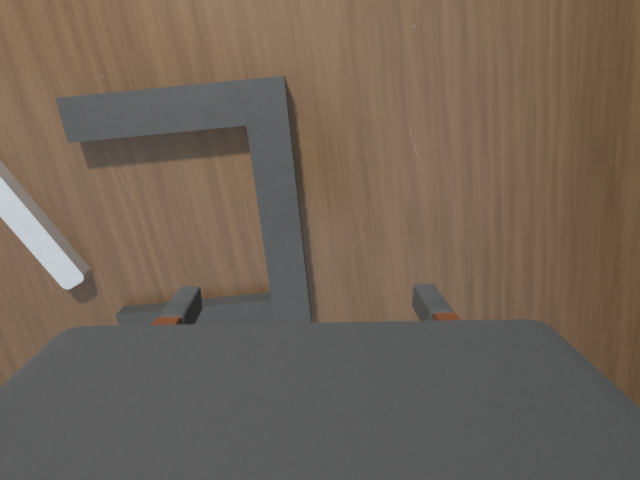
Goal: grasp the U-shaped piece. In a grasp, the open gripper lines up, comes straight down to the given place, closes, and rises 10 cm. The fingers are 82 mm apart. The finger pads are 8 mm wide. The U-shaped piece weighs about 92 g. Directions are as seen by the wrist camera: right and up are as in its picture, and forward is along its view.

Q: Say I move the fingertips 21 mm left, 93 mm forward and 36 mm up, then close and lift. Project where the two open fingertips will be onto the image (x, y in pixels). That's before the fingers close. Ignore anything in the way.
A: [210, 217] and [345, 216]

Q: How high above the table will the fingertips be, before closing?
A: 5 mm

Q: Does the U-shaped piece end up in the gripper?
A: Yes.
